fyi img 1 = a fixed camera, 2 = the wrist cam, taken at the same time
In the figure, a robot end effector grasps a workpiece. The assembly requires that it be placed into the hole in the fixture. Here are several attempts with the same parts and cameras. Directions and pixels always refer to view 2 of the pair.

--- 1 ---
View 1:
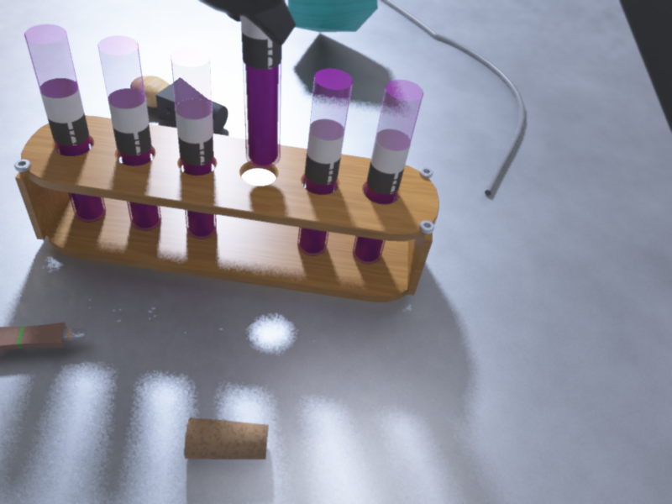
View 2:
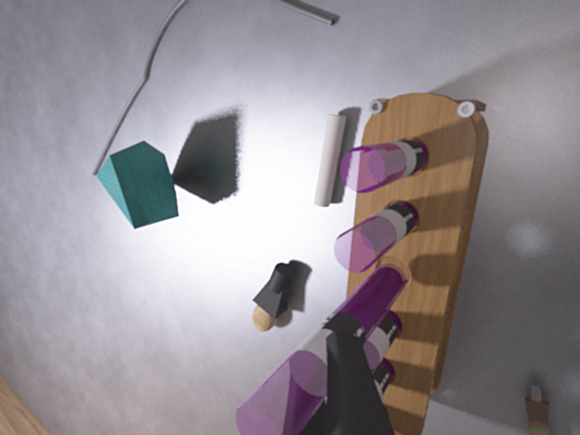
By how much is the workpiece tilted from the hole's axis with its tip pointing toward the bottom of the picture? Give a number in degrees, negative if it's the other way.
-2.2
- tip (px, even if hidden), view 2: (390, 278)

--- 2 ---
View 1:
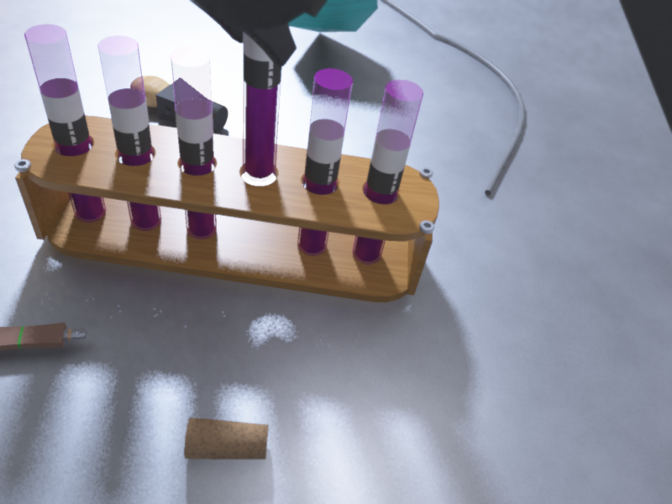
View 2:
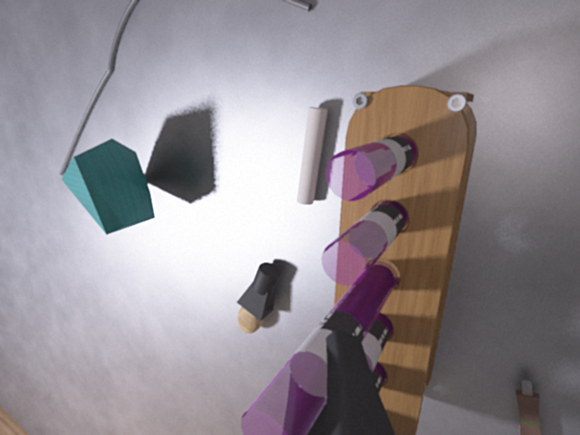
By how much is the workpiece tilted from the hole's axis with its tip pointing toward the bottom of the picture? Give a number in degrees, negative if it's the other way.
0.1
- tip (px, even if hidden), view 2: (381, 275)

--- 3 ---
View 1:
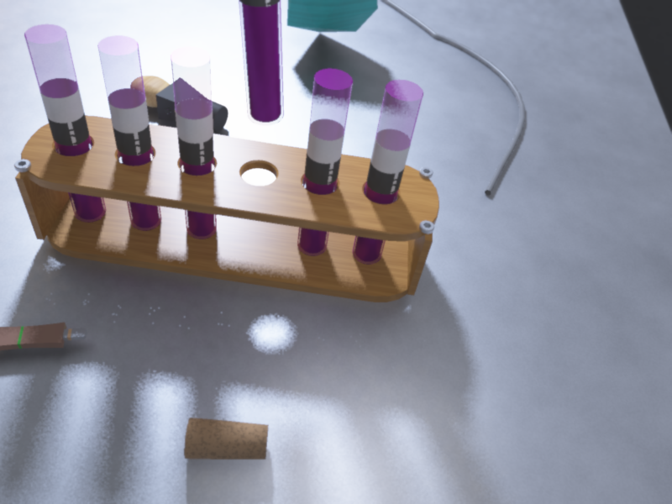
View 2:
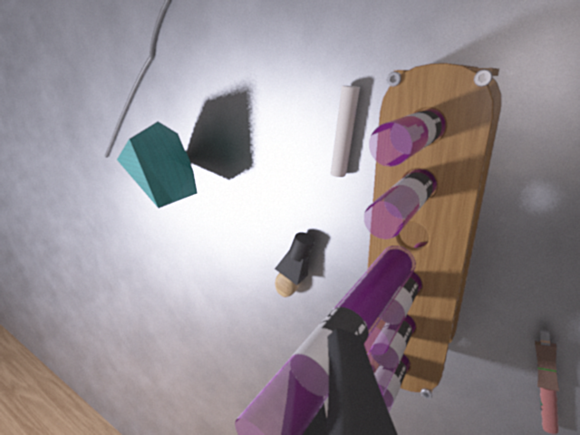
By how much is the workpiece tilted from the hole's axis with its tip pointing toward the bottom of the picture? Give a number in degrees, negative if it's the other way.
-5.2
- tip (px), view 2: (399, 259)
